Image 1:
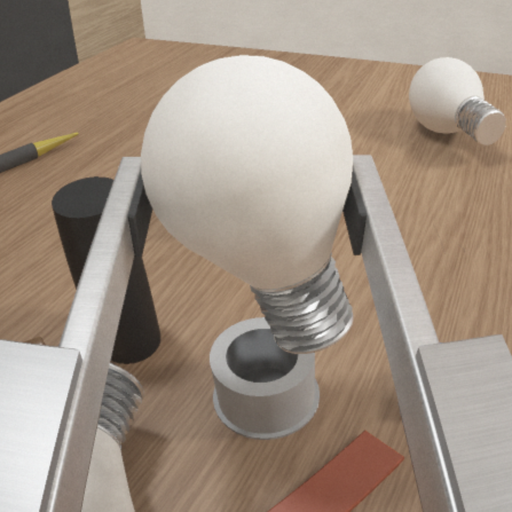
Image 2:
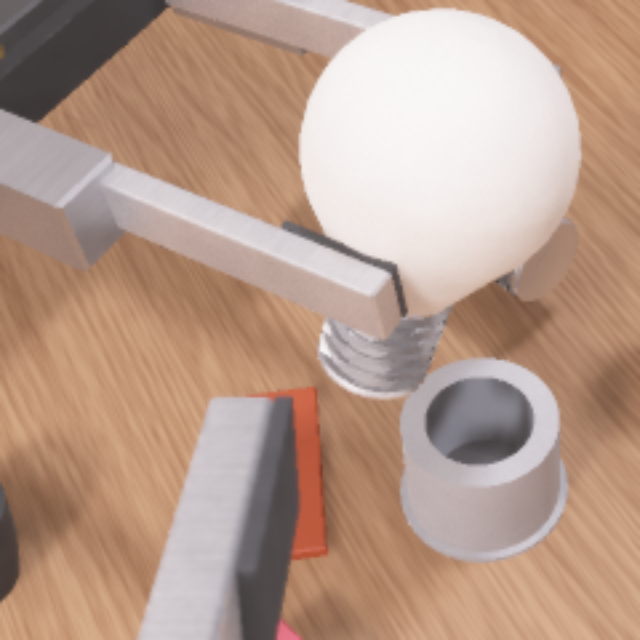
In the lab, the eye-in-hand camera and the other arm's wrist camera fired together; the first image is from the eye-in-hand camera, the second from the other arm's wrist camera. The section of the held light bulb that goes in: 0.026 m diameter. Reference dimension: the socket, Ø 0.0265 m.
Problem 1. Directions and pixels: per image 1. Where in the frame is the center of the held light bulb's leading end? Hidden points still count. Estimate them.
(314,328)

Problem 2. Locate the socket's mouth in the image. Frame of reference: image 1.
(261,354)

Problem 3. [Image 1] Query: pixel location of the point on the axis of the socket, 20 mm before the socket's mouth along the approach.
(258,319)

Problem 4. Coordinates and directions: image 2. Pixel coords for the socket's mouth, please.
(479,419)

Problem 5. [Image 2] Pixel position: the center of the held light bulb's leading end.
(372,361)

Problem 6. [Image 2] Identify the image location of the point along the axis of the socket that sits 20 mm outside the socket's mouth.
(476,366)

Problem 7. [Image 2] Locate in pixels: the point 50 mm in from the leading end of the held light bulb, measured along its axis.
(429,184)

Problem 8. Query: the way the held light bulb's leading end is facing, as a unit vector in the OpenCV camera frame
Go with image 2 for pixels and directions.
[-0.28, 0.79, 0.54]

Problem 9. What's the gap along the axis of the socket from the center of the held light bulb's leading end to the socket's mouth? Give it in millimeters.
31.0 mm

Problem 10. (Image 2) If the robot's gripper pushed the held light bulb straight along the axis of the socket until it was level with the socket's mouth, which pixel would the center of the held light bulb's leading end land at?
(384,445)

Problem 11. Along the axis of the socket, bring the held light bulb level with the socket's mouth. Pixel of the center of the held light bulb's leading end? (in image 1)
(314,384)

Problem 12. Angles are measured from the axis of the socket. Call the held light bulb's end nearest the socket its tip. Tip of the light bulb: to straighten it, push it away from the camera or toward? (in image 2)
Away

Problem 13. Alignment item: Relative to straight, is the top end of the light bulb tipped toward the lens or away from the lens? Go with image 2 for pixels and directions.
The top end is tipped 6° away from the lens.

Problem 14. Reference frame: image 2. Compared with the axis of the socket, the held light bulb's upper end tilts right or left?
right

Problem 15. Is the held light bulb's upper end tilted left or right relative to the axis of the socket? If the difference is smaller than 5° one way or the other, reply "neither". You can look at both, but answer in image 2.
right

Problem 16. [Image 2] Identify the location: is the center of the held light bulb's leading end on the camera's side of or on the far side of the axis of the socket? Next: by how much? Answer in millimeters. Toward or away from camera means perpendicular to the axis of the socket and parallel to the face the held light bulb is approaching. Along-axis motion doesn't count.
camera's side, 4.2 mm

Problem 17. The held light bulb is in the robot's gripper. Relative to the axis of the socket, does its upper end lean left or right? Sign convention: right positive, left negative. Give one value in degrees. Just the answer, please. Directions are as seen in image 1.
-16
